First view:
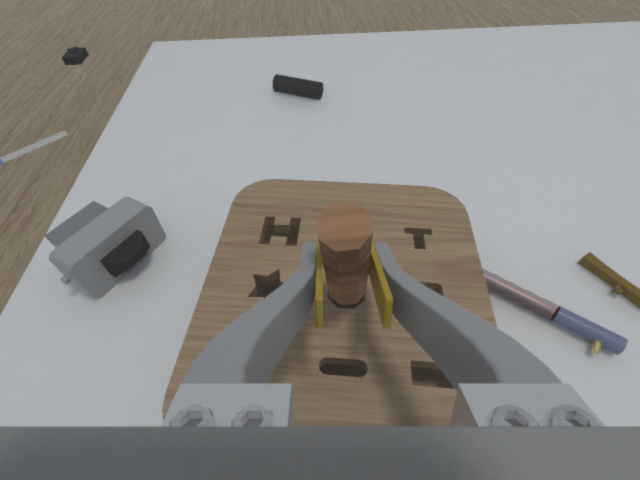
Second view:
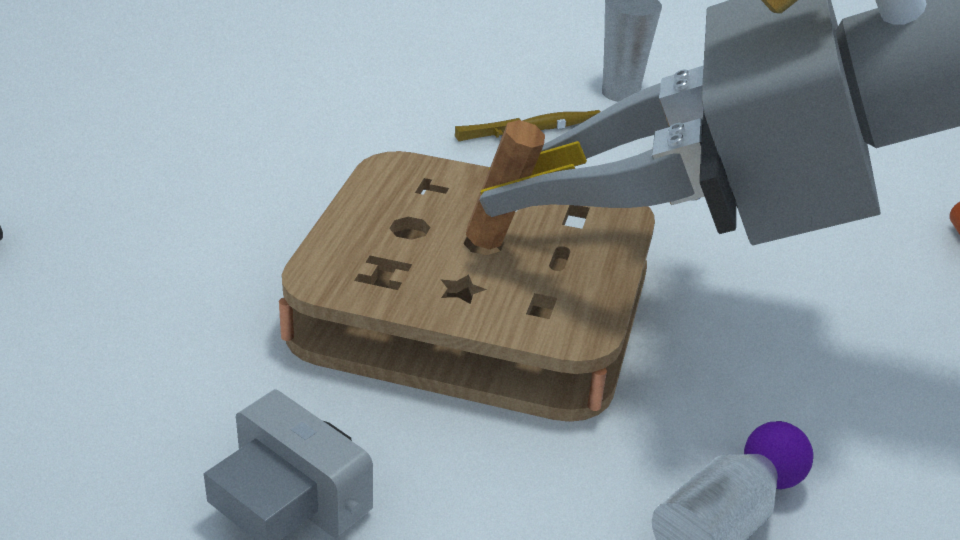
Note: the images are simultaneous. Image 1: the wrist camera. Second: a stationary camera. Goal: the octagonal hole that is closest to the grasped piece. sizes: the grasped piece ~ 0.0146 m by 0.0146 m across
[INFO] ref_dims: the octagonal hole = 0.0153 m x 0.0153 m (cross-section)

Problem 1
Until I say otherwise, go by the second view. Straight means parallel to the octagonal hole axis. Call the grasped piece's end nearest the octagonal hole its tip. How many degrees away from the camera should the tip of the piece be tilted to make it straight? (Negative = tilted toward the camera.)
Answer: -6°
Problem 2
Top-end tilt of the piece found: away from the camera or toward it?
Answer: The top end is tilted 6° toward the camera.
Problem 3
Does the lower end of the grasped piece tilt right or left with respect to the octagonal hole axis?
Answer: Left
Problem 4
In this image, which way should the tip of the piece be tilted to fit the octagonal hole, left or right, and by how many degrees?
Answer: Right, 14 degrees
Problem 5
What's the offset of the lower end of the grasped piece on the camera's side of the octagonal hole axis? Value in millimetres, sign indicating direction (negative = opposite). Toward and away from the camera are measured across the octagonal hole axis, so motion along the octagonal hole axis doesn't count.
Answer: 0.0
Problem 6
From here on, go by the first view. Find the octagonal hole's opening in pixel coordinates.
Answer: (346, 291)
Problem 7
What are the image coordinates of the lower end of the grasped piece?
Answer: (346, 286)
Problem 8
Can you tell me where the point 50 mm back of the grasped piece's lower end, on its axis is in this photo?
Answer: (344, 228)
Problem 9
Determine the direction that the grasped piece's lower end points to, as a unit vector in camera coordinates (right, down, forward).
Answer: [0.08, 0.43, 0.90]
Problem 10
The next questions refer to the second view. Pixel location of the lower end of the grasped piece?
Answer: (484, 235)
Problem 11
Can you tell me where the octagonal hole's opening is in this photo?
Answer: (483, 243)
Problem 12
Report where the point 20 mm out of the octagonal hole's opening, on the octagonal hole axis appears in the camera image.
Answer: (486, 200)
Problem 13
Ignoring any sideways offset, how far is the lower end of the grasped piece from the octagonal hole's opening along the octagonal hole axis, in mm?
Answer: 3.6 mm
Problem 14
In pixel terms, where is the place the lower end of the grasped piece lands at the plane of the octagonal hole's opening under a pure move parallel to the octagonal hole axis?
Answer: (483, 242)
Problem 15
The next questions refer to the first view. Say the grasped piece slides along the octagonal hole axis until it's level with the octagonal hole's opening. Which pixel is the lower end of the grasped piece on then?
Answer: (346, 291)
